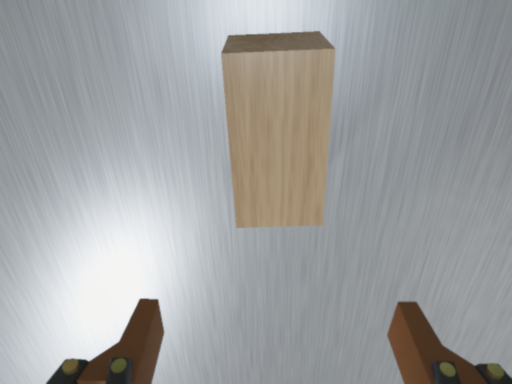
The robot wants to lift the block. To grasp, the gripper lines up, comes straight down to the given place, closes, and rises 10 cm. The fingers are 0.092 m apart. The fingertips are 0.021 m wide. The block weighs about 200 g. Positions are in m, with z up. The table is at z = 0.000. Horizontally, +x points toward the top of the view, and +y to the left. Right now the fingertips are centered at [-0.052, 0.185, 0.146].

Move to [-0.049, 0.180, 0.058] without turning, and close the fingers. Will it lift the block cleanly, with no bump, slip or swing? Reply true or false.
false

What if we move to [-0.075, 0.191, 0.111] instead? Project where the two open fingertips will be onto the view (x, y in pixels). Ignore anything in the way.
[171, 289] and [350, 292]

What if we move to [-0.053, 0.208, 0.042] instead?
[162, 182] and [305, 184]
